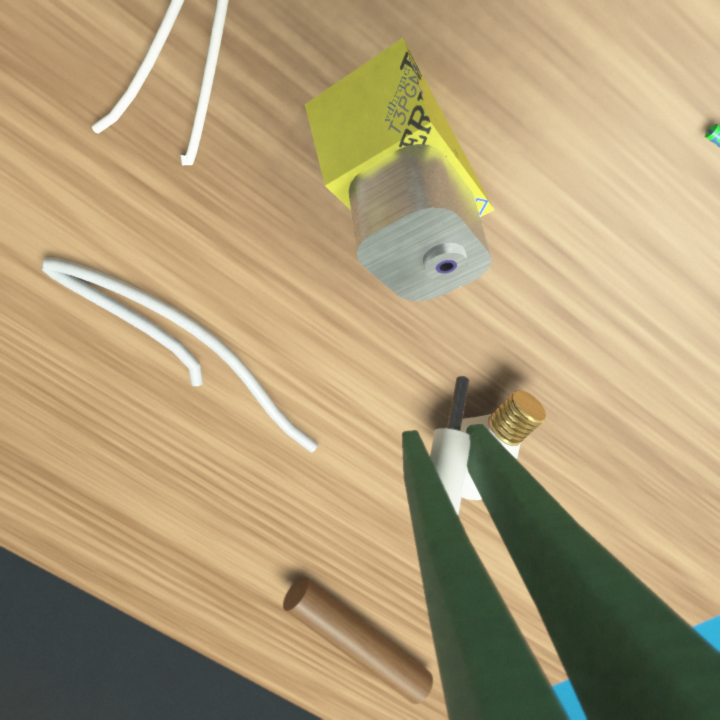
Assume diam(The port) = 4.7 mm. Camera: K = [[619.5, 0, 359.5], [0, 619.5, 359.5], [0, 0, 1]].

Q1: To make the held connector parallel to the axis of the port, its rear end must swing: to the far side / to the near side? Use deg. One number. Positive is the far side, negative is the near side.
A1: -4.9
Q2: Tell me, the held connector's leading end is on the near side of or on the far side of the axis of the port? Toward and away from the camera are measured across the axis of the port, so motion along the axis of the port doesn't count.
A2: Far side
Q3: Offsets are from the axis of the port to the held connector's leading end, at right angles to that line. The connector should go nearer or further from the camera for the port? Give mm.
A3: Nearer, 5.0 mm.
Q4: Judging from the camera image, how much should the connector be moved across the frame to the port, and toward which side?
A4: 2.3 mm toward the right
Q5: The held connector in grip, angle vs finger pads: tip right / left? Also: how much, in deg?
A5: Right, 18.8 deg
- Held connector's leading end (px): [463, 377]
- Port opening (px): [446, 266]
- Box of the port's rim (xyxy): [439, 262, 453, 271]
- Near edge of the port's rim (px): [445, 262]
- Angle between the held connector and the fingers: 55.0 deg
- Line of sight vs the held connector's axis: 70.4 deg
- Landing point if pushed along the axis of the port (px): [441, 277]
